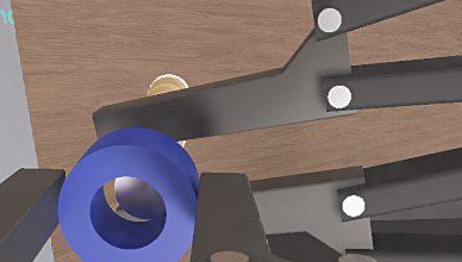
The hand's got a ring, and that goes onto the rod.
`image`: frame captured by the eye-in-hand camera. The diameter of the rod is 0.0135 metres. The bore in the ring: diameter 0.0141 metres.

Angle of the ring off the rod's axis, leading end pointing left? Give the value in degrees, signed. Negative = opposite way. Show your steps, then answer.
Leading end at (138, 189)
10 mm back along its center line: (132, 204)
If it were straight, that would be at (133, 204)
The difference has a component of 1.7 px left
At about 5.25 px/mm, that's 1.7 / 5.25 = 0.3 mm
Its rear end leans asin(0.3 / 10) = 2° that way, so its leading end points right
Answer: -2
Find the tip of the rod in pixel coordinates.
(146, 189)
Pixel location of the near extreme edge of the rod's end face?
(154, 158)
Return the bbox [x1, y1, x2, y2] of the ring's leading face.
[75, 127, 200, 247]
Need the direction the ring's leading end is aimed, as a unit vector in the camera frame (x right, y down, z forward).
[0.01, -0.31, 0.95]
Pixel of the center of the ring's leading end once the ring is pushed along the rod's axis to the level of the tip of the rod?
(138, 186)
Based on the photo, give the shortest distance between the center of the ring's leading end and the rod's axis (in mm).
1.7 mm
